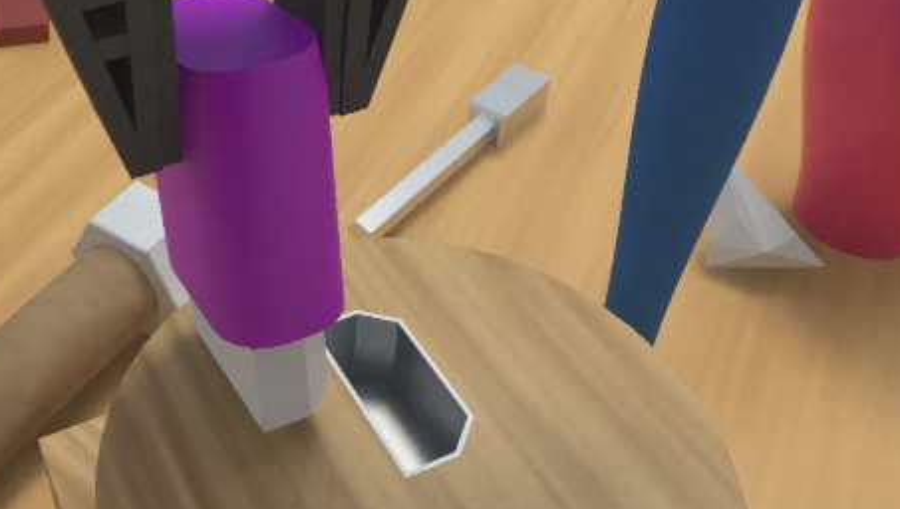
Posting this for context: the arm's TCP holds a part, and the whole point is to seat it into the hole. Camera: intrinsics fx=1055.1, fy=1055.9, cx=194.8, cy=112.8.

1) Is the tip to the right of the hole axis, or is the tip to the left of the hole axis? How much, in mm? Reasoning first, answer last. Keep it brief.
Tip at (263, 363), hole at (395, 381)
Gap along the axis ≈ 3.5 mm
Pushed straight in, it lands at (263, 381)
Its miss has a component of 131.3 px to the left
Scale that way ≈ 8.15 px/mm
Offset = 131.3 / 8.15 = 16.1 mm
Final answer: left, 16.1 mm
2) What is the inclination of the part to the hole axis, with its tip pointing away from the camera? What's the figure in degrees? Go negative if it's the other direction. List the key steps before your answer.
Tip at (263, 363)
30 mm back along its center line: (236, 147)
If it were straight, that would be at (259, 179)
The difference has a component of 37.2 px further from the camera
At about 6.14 px/mm, that's 37.2 / 6.14 = 6.1 mm
Its upper end leans asin(6.1 / 30) = 12° that way, so its tip points nearer to the camera
Final answer: -12
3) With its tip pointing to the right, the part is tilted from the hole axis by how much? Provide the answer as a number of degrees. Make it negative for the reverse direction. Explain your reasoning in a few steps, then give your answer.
Tip at (263, 363)
30 mm back along its center line: (236, 147)
If it were straight, that would be at (259, 179)
The difference has a component of 28.5 px to the left
At about 9.28 px/mm, that's 28.5 / 9.28 = 3.1 mm
Its upper end leans asin(3.1 / 30) = 6° that way, so its tip points to the right
Final answer: 6
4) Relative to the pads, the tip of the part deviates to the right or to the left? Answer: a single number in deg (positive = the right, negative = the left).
-1
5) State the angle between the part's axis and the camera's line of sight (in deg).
51 degrees
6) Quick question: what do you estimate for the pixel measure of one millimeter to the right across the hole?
8.3
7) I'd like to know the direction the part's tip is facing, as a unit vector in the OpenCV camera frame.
[0.13, 0.89, 0.43]
